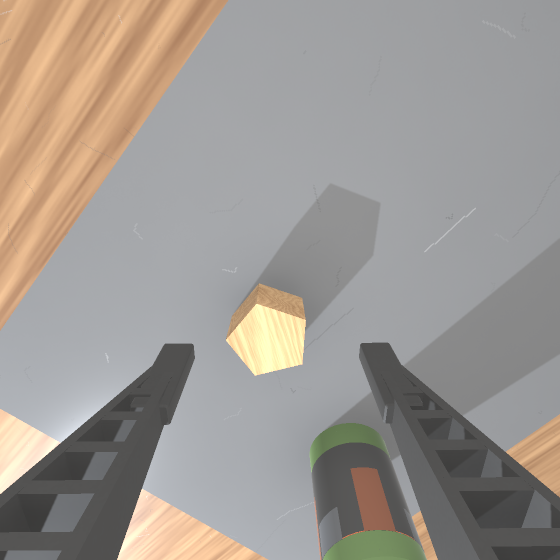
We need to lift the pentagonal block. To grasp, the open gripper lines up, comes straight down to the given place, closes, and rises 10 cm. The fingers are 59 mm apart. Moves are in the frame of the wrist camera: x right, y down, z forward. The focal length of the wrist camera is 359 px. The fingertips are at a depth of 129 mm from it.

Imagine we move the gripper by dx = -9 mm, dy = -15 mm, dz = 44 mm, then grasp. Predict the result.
It slips out as the fingers close.

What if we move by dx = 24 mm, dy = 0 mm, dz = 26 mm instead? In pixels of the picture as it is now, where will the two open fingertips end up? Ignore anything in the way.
[264, 339] and [401, 338]

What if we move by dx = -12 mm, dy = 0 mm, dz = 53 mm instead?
[196, 330] and [313, 330]
